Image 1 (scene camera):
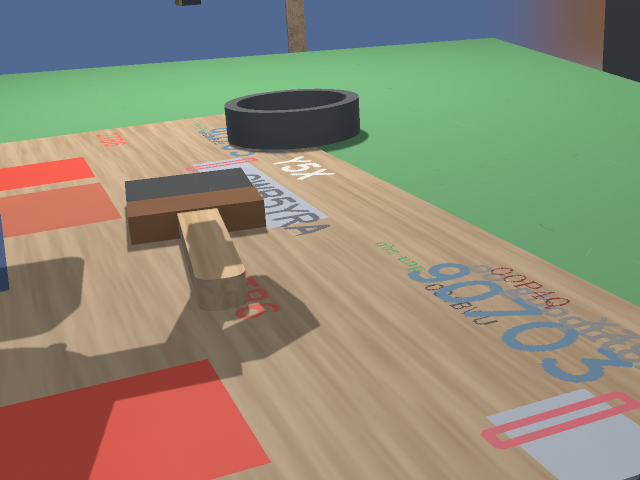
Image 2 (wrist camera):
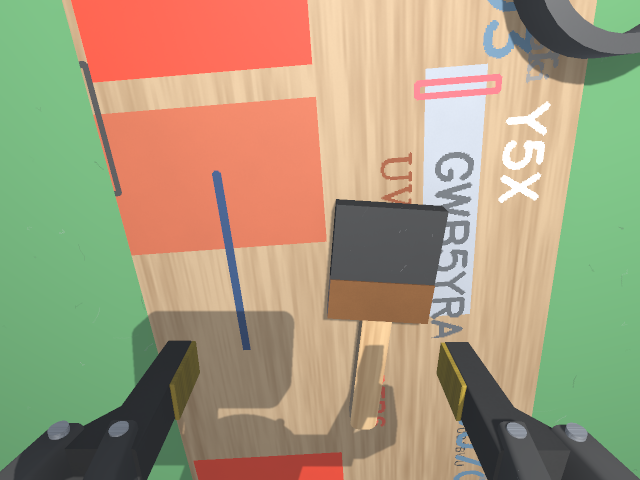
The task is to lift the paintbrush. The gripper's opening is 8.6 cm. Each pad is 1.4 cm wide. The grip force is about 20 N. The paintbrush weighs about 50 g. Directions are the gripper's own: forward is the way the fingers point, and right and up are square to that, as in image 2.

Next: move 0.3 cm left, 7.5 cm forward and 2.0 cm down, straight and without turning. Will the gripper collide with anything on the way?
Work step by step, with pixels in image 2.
Path of the gripper's tip: (318, 357) to (312, 301)
Height above the table: 9.9 cm to 2.4 cm
Nothing is in the way.
Answer: No

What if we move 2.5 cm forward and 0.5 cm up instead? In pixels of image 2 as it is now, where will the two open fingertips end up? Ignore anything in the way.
(214, 308) and (422, 309)

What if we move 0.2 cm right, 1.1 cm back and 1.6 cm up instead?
(189, 336) and (461, 337)
